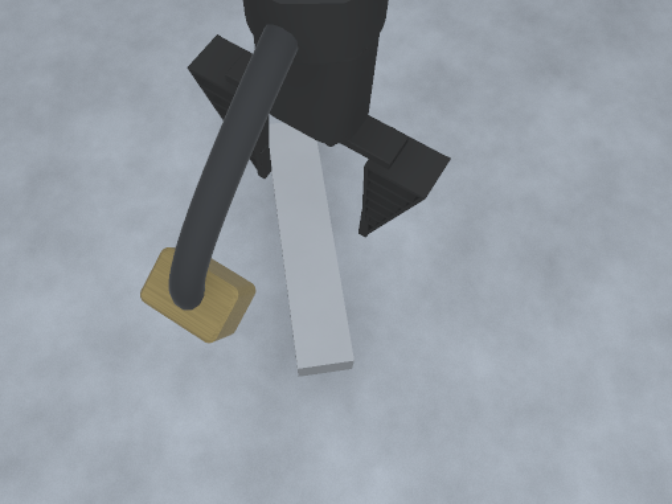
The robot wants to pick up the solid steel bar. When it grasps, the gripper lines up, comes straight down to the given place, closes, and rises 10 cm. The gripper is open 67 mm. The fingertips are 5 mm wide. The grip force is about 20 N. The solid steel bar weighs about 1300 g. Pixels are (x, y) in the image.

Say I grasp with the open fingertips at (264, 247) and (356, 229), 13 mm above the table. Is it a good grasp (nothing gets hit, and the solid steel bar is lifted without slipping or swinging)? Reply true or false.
true
